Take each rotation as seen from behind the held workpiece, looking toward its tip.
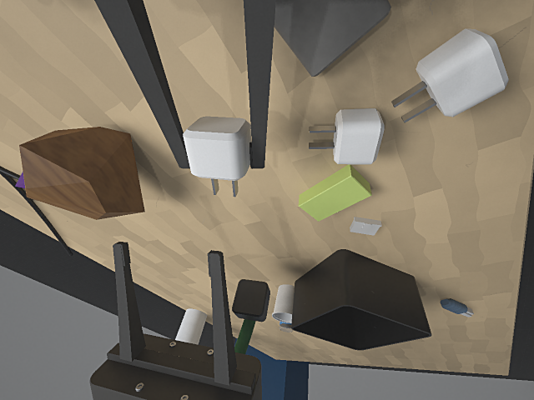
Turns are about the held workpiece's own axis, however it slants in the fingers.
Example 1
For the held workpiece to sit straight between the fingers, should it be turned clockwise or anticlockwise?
anticlockwise
